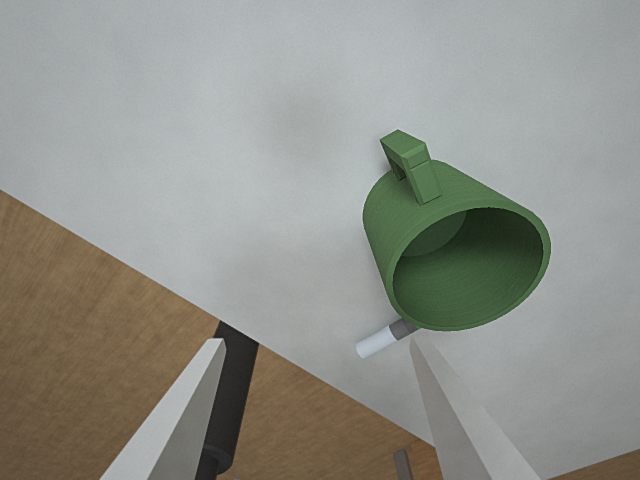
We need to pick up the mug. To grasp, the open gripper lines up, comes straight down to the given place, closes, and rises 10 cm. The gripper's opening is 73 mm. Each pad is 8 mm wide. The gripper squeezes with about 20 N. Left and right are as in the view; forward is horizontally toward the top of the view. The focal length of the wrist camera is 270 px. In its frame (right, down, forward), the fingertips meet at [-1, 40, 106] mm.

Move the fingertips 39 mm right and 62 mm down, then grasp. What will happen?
It's held firmly, and lifts cleanly.
